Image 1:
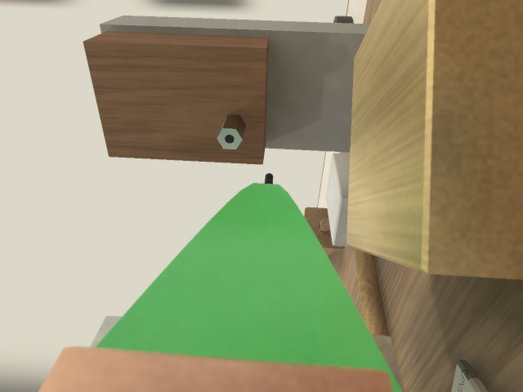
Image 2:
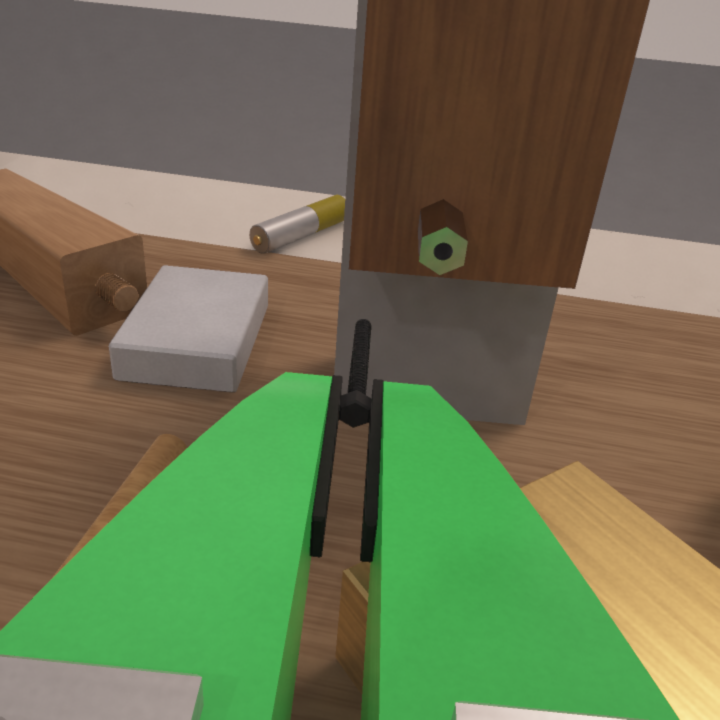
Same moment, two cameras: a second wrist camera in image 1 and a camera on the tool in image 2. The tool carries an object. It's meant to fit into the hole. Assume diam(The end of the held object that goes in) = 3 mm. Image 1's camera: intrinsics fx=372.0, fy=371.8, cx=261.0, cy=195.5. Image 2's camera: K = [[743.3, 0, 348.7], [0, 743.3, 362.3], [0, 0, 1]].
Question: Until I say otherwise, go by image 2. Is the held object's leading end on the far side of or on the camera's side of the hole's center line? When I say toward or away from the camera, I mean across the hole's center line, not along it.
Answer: far side

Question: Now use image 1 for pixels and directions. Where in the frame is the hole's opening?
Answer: (229, 139)

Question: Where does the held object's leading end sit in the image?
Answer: (269, 176)

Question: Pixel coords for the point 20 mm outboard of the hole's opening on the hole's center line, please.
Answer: (220, 166)

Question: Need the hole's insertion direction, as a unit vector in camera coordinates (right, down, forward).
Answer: [0.06, -0.54, 0.84]

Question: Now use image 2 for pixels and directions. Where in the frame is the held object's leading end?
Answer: (363, 325)

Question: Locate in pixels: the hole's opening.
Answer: (443, 251)

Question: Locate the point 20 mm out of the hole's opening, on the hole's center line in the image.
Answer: (448, 307)

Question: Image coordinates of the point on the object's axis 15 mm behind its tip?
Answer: (358, 371)

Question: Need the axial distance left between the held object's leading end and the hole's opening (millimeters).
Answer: 2.8

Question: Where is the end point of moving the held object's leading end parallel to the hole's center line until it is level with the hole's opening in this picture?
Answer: (364, 317)

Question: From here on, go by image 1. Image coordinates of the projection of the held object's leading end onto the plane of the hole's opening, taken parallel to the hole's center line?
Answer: (269, 172)
